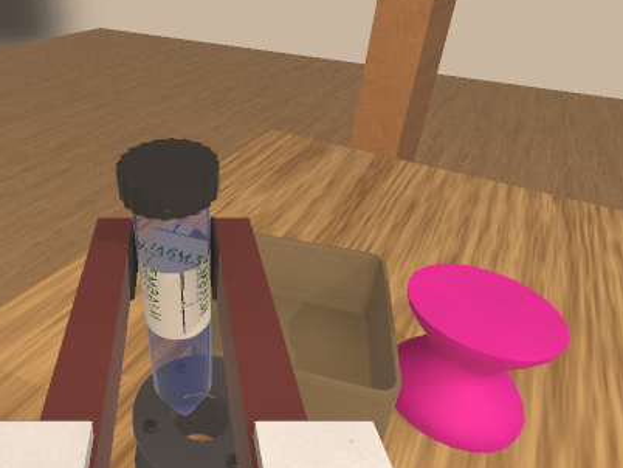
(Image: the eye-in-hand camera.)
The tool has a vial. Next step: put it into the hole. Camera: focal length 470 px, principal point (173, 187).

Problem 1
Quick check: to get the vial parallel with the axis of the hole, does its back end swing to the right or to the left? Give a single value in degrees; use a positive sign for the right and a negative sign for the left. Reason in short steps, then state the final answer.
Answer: Bottom at (184, 408)
50 mm back along its center line: (180, 342)
If it were straight, that would be at (186, 331)
The difference has a component of 5.5 px to the left
At about 2.35 px/mm, that's 5.5 / 2.35 = 2.3 mm
Its back end leans asin(2.3 / 50) = 3° that way, so its bottom points to the right
Answer: 3
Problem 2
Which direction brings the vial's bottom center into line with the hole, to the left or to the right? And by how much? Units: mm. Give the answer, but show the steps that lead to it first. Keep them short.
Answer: Bottom at (184, 408), hole at (201, 413)
Gap along the axis ≈ 4.6 mm
Pushed straight in, it lands at (184, 414)
Its miss has a component of 16.3 px to the left
Scale that way ≈ 2.06 px/mm
Offset = 16.3 / 2.06 = 7.9 mm
Answer: 7.9 mm right
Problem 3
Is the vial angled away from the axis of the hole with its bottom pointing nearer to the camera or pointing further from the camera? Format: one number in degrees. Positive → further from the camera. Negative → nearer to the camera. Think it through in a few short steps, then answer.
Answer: If it were straight, the vial would be seen about 37° from end-on
It's seen about 30° from end-on
Its back end leans 37 - 30 = 7° nearer to the camera, so its bottom points further from the camera
Answer: 7
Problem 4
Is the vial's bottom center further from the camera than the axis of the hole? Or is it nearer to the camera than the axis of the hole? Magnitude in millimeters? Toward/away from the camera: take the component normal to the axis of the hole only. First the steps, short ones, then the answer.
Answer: Bottom at (184, 408), hole at (201, 413)
Gap along the axis ≈ 4.6 mm
Pushed straight in, it lands at (184, 414)
Its miss has a component of 2.4 px nearer to the camera
Scale that way ≈ 1.84 px/mm
Offset = 2.4 / 1.84 = 1.3 mm
Answer: 1.3 mm nearer
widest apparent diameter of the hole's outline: 58 px
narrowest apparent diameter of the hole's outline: 51 px
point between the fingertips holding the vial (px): (173, 240)
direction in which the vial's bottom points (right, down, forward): [0.05, 0.82, 0.56]
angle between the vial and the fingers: 82 degrees
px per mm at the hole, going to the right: 2.1
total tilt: 7 degrees
